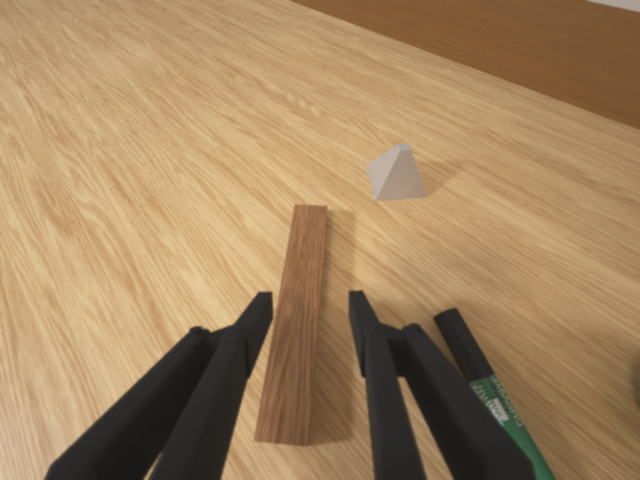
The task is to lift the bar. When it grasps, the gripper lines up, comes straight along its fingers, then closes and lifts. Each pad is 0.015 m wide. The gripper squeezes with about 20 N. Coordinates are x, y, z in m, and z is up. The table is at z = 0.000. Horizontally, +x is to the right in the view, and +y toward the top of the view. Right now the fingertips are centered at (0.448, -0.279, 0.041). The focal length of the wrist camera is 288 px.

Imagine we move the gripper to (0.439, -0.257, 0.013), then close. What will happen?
It's held firmly, and lifts cleanly.
